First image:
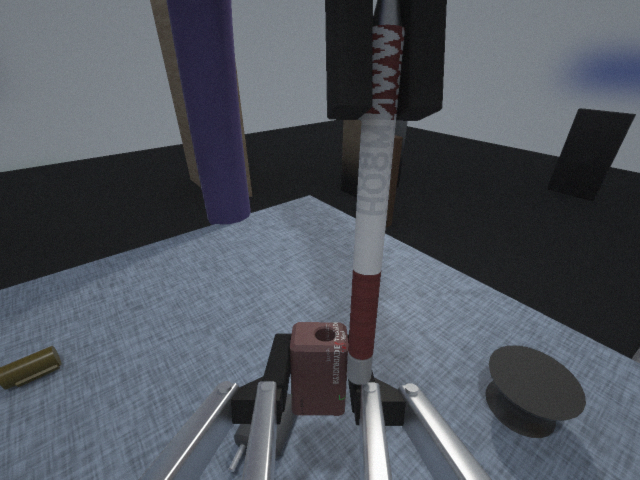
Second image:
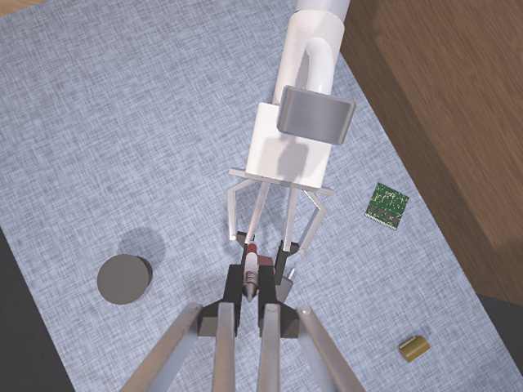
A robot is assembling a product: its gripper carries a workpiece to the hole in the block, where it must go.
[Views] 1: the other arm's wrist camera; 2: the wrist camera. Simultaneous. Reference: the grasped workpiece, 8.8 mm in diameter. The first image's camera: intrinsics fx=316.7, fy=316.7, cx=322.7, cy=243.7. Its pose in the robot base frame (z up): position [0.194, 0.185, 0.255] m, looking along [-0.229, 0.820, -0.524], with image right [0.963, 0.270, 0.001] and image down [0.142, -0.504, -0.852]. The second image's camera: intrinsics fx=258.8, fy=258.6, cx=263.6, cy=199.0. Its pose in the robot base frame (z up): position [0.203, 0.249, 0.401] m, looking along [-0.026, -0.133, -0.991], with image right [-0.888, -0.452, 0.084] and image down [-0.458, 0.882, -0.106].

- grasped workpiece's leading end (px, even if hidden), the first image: (358, 377)
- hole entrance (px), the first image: (325, 333)
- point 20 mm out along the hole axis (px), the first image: (326, 295)
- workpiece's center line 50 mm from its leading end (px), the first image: (368, 251)
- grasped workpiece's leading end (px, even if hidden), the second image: (252, 245)
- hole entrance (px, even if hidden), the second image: (258, 275)
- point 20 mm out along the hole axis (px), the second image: (258, 283)
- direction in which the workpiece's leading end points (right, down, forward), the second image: [-0.04, -0.05, 1.00]
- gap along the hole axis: 3 mm
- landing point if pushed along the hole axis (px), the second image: (252, 244)
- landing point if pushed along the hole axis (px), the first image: (358, 383)
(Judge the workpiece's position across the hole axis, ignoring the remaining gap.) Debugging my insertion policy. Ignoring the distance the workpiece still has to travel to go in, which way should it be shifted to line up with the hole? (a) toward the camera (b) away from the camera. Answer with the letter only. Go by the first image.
b
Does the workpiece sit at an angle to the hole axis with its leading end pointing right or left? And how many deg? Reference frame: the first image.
0°
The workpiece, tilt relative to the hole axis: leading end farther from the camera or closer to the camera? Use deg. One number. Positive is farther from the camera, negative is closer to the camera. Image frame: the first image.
0
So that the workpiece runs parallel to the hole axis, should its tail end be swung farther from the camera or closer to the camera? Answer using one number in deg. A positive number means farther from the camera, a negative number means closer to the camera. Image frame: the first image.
0
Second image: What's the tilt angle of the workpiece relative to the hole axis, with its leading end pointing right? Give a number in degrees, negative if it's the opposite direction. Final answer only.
0
